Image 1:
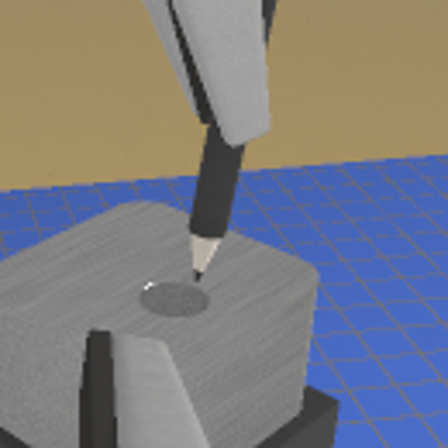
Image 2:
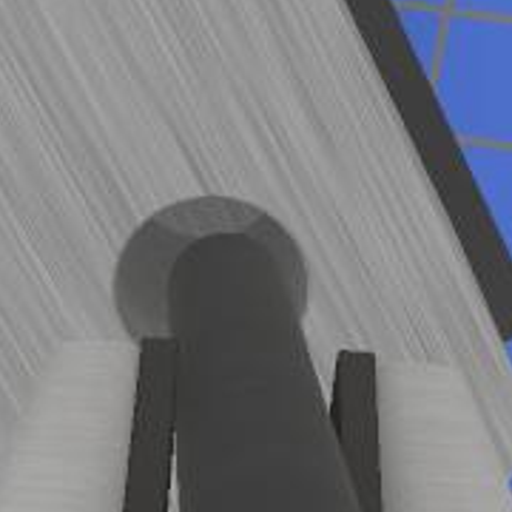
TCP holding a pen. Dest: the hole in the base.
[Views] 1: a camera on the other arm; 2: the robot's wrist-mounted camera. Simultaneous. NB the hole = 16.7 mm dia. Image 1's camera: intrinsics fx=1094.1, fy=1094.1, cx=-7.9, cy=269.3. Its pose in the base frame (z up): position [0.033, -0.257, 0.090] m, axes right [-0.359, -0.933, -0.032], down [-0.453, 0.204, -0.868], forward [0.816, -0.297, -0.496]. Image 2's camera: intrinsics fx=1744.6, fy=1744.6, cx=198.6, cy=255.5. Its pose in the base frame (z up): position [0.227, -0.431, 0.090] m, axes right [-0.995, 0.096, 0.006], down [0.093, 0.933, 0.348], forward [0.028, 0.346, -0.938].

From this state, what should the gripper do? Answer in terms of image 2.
Tilt the pen's tail end 7 degrees away from the camera, pivoting on its leading end. Move the pen 5 mm away from the camera. Then guide it straight in.
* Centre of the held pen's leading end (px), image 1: (196, 281)
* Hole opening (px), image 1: (173, 298)
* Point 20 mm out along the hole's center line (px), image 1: (178, 225)
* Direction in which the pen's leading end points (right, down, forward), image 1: [-0.09, 0.87, 0.49]
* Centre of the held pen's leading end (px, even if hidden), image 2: (218, 248)
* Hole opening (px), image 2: (211, 291)
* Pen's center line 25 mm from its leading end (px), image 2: (234, 332)
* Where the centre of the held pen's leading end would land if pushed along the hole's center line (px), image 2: (217, 231)
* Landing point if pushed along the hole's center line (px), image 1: (195, 295)

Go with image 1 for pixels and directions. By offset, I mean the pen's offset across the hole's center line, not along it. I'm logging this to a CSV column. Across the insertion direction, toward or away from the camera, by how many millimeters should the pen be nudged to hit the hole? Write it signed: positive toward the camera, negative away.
2

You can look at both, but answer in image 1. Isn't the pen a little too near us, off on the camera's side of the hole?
No
